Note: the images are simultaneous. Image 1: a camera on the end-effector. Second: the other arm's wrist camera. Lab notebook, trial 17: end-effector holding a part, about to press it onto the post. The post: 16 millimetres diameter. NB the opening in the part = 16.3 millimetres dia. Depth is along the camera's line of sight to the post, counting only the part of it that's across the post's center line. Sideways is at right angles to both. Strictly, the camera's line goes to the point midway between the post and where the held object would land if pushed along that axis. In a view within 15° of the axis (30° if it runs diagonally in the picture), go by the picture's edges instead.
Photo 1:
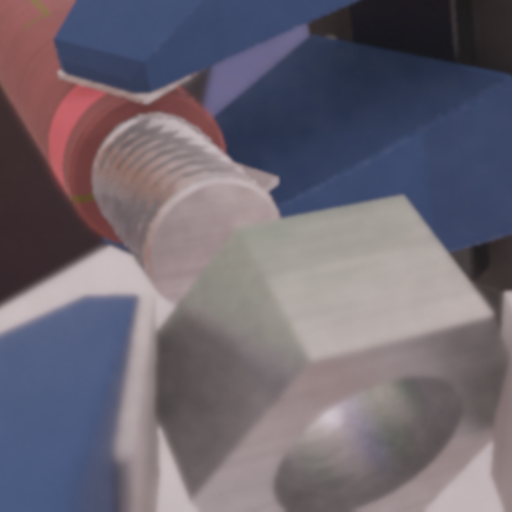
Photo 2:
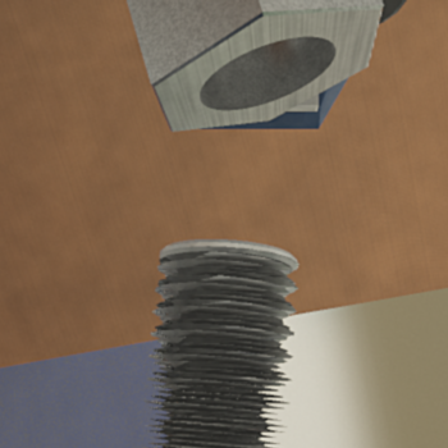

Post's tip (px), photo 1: (217, 247)
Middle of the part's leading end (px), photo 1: (296, 319)
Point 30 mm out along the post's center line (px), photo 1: (345, 397)
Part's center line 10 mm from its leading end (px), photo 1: (349, 412)
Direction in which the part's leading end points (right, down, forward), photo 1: [-0.37, -0.58, 0.73]
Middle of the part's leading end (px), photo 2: (266, 76)
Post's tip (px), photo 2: (228, 255)
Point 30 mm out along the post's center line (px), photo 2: (247, 7)
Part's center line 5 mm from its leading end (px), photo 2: (254, 38)
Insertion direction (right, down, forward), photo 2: [-0.09, 0.98, -0.15]
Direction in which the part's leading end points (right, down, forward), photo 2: [0.26, 0.95, -0.17]
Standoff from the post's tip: 21.7 mm
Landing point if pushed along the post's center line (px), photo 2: (253, 257)
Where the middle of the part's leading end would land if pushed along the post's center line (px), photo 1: (211, 224)
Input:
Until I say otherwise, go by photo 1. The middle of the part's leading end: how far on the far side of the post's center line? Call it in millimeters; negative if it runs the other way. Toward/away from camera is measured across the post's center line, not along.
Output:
-2.6
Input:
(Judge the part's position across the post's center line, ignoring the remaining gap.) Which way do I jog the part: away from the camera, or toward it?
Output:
away
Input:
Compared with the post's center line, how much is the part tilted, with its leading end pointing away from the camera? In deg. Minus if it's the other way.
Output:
-18
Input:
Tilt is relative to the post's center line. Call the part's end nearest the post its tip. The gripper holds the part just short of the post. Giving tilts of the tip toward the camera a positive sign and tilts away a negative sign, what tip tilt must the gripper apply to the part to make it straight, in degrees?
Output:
-18°
